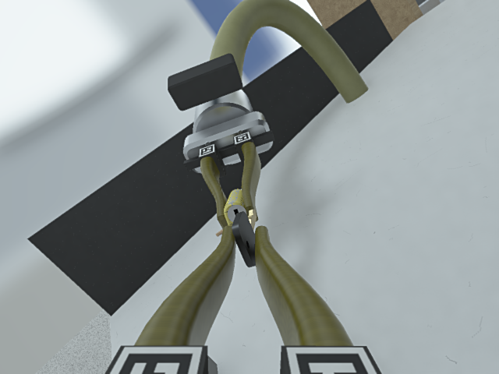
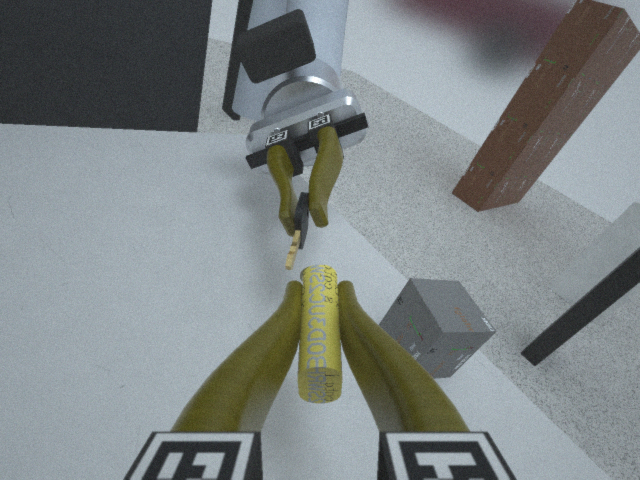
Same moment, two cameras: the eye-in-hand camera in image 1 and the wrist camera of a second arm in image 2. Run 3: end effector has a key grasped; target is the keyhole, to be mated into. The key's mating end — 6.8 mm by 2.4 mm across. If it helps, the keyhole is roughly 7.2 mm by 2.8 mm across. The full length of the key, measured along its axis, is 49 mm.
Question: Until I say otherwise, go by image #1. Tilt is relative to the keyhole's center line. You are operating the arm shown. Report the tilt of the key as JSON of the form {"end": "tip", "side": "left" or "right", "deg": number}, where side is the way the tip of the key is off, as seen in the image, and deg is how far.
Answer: {"end": "tip", "side": "right", "deg": 4}
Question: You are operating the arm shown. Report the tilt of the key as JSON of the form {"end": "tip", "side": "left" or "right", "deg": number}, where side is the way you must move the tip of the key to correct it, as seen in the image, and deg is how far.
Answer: {"end": "tip", "side": "left", "deg": 4}
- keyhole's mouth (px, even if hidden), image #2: (315, 276)
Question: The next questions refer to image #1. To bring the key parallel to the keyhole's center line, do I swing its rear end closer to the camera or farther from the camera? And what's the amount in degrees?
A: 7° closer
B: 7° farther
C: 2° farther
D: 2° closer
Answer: A
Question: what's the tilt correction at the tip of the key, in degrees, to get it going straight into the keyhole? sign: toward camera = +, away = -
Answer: -7°
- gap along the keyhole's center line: 5.3 mm
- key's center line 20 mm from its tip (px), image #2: (296, 239)
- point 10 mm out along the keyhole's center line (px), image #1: (236, 218)
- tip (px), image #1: (253, 211)
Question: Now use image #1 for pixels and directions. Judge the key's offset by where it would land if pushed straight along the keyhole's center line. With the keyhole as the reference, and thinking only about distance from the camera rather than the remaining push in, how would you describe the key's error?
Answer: Closer to the camera than the target
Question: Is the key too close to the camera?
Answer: Yes.
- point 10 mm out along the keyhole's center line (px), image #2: (315, 259)
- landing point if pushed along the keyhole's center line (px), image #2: (287, 277)
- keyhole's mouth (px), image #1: (237, 214)
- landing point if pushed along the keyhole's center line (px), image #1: (253, 209)
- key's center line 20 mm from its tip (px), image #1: (249, 224)
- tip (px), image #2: (288, 267)
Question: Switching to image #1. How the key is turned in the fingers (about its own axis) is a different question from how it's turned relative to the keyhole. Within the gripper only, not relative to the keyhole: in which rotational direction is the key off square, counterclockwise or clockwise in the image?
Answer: Counterclockwise
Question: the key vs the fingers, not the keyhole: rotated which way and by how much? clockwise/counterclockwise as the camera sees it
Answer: counterclockwise, 22°
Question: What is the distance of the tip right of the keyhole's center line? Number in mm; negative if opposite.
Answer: 10.4
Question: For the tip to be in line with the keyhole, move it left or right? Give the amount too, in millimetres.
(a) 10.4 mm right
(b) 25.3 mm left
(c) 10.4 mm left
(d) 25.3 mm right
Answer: c
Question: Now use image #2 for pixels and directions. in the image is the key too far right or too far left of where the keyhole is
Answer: too far left
